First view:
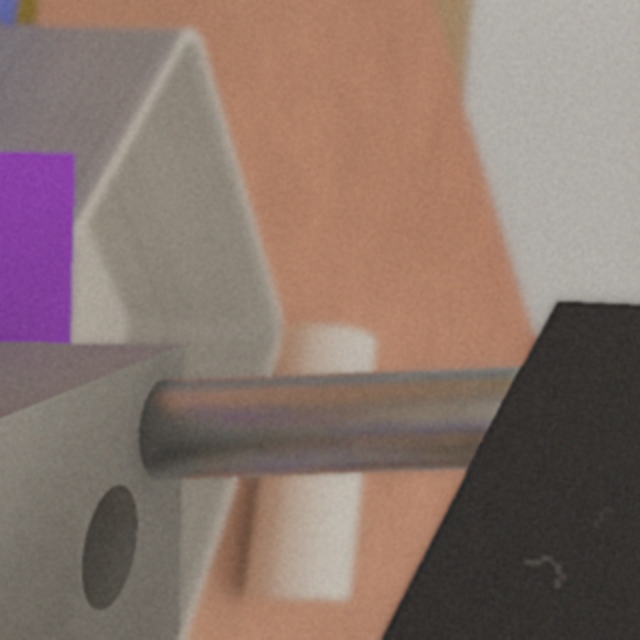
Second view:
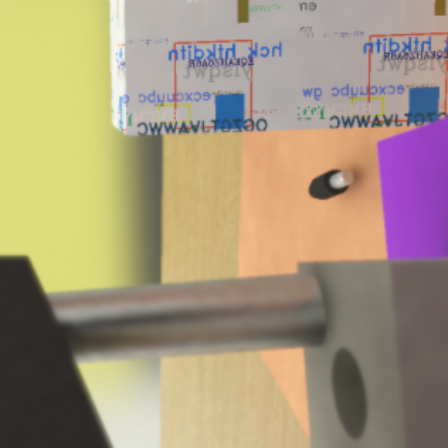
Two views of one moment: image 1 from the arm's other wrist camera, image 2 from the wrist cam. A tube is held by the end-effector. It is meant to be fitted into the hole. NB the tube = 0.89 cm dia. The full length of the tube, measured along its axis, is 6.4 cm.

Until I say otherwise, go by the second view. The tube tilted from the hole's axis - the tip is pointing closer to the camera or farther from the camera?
Closer
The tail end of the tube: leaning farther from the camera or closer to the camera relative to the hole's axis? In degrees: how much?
Farther, 4°
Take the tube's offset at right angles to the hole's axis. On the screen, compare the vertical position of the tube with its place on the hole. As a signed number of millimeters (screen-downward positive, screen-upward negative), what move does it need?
+9.4 mm
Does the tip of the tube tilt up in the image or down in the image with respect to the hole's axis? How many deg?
Up, 3°
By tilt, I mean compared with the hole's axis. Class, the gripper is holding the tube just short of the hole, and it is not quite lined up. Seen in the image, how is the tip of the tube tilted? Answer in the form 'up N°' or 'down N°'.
up 3°
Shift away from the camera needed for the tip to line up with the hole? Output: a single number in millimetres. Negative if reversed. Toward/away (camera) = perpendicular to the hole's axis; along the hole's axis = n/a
-6.4
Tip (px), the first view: [163, 429]
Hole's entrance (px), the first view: [111, 546]
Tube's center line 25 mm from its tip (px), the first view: [442, 419]
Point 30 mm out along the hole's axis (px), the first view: [481, 550]
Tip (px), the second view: [313, 309]
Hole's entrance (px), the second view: [348, 392]
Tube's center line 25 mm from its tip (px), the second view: [106, 324]
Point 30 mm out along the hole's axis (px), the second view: [74, 399]
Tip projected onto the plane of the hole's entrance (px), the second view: [318, 308]
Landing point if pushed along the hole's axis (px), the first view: [158, 429]
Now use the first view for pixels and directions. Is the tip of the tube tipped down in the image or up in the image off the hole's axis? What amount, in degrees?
Down, 2°
